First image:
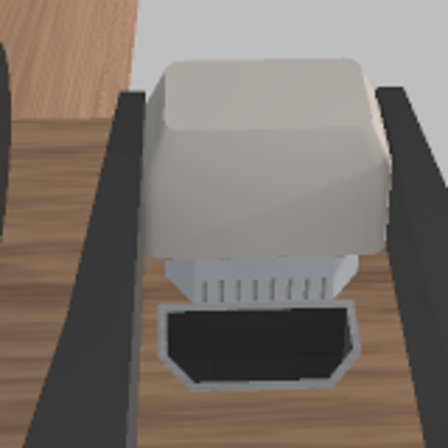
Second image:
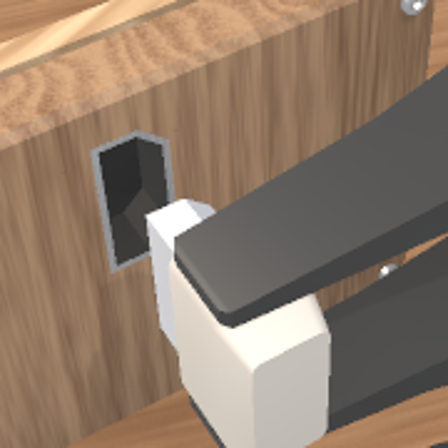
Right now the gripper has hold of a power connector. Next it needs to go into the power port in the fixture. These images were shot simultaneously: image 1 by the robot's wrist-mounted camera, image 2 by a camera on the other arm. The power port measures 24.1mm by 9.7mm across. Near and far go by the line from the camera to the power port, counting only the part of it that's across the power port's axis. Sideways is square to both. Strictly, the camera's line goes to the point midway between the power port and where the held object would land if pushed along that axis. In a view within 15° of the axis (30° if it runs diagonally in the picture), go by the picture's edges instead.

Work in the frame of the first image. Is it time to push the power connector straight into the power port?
Yes. It's lined up and straight, so slide it straight in.
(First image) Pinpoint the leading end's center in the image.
(261, 268)
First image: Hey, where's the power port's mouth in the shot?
(259, 344)
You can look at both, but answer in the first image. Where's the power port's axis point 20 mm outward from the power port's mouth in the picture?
(262, 228)
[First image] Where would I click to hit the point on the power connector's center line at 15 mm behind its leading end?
(263, 176)
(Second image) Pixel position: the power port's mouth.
(137, 199)
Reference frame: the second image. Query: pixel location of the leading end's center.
(182, 259)
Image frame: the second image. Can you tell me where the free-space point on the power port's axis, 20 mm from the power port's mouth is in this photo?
(206, 290)
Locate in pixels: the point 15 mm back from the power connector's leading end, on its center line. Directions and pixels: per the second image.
(238, 333)
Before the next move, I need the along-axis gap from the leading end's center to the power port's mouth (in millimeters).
13.4
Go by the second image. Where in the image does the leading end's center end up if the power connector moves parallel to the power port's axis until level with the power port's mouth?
(137, 199)
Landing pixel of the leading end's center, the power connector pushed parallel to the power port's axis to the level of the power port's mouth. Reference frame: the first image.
(259, 344)
